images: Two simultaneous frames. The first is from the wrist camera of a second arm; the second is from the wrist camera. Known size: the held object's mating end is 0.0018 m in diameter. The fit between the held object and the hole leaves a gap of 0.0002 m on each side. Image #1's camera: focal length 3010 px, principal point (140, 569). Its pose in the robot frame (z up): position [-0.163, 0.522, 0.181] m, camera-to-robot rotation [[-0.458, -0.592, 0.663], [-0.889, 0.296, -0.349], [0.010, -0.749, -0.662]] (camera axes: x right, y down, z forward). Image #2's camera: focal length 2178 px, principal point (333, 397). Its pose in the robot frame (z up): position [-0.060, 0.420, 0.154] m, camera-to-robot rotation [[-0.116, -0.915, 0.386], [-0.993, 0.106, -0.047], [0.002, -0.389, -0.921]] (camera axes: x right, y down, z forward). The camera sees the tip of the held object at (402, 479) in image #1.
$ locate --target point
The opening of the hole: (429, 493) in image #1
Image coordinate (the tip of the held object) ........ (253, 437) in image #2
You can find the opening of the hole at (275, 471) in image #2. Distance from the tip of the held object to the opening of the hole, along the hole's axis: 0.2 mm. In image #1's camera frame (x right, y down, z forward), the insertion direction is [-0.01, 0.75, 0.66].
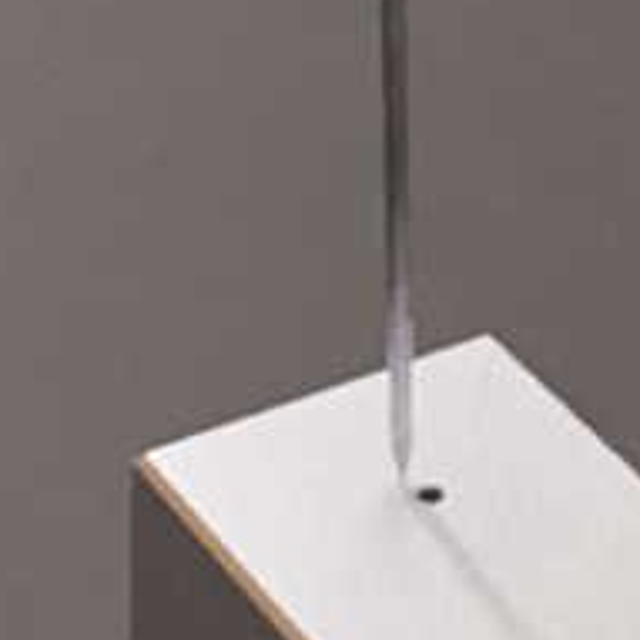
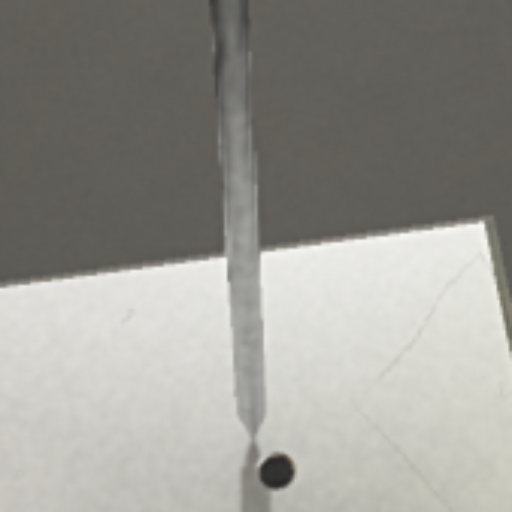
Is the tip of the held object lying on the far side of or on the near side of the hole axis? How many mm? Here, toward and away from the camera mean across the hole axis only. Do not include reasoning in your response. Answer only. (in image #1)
Far side, 1.3 mm

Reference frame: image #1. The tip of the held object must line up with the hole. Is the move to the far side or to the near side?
Near side

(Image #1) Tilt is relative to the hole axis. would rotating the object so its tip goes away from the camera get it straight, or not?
yes

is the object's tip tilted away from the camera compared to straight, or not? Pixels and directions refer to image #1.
no

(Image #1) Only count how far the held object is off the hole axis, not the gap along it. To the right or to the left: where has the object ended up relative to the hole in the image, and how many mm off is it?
To the left, 2.3 mm

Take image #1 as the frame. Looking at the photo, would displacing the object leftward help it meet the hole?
No
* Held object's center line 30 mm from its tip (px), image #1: (395, 126)
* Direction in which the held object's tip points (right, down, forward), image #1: [0.06, 0.86, 0.51]
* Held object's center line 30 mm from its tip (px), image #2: (235, 111)
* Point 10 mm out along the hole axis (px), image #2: (271, 408)
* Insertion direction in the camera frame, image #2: [0.00, 0.39, 0.92]
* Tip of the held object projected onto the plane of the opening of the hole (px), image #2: (253, 438)
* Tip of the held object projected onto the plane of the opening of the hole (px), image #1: (402, 481)

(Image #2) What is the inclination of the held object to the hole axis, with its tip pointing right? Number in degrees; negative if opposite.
-1
